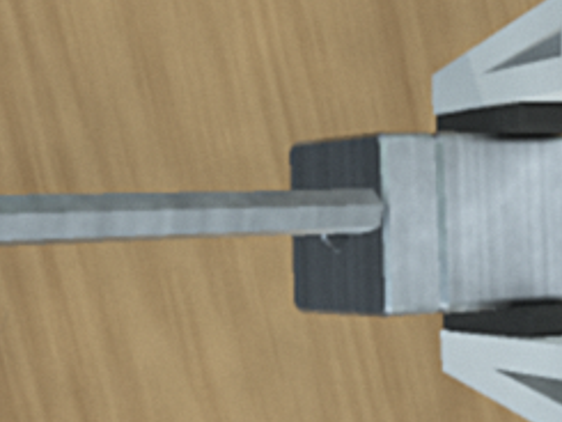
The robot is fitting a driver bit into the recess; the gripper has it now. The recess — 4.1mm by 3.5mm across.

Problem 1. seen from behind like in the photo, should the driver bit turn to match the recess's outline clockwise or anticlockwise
anticlockwise

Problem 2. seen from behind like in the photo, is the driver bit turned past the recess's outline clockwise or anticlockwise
clockwise

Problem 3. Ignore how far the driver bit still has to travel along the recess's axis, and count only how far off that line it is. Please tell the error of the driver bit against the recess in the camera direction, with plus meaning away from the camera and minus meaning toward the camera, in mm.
-7.6 mm

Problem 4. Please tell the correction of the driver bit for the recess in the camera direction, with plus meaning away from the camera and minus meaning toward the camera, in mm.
+7.6 mm

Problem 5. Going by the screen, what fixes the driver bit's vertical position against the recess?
Bring it lower

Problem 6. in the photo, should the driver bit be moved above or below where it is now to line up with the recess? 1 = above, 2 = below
2

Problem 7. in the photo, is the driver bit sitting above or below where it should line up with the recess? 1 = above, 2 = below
1

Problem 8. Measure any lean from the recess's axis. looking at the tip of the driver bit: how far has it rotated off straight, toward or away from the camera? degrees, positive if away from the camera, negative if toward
+6.1°

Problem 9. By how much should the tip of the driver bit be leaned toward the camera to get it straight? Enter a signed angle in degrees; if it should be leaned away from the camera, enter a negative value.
6.1°
